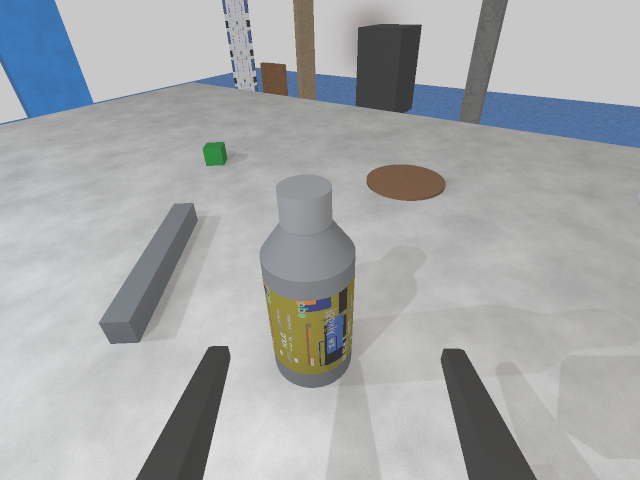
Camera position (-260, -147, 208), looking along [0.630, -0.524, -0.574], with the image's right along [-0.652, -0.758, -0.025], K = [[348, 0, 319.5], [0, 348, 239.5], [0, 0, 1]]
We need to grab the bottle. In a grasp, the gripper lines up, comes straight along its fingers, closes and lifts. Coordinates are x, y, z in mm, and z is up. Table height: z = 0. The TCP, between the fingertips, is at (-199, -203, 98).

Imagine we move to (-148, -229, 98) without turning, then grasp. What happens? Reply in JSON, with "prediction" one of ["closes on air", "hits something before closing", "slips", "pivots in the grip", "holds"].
{"prediction": "slips"}

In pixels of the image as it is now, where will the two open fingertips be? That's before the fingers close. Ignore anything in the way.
(226, 263) and (383, 263)

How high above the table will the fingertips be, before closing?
98 mm
